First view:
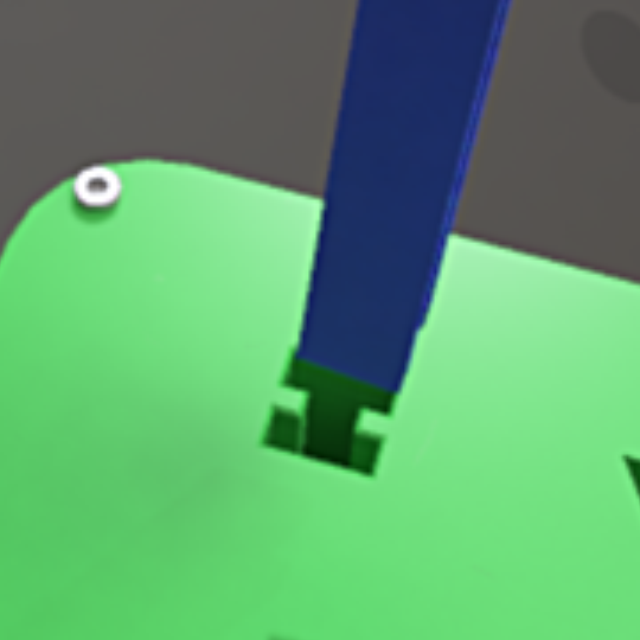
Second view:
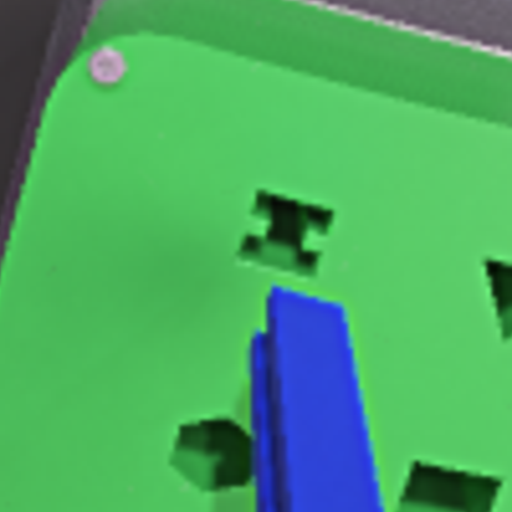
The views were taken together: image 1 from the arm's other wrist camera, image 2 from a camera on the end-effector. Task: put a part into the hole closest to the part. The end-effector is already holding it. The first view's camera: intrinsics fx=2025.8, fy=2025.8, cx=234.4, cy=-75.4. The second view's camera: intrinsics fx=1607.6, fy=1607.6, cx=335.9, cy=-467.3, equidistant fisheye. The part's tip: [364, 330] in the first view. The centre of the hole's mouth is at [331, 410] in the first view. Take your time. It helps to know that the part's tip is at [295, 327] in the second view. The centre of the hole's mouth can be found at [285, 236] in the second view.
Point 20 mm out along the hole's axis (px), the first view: [348, 268]
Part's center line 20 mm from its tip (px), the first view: [400, 167]
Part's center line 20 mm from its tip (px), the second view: [305, 410]
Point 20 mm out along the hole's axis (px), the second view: [283, 300]
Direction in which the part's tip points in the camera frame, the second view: [-0.07, 0.07, 1.00]
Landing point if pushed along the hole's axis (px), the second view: [295, 267]
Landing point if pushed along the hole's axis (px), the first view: [347, 456]
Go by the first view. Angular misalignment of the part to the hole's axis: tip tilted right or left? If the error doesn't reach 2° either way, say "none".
Left
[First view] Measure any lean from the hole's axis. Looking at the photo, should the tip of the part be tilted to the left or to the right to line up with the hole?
To the right.
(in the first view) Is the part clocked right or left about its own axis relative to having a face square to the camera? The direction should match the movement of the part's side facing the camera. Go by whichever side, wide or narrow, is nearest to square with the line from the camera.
Left
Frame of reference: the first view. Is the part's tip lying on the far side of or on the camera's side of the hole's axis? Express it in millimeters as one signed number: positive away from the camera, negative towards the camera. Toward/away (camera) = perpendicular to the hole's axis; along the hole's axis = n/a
-4
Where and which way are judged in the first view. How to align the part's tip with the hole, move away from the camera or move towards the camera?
Away
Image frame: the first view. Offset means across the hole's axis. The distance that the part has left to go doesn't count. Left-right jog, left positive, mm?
2 mm
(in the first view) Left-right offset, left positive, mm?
-2 mm
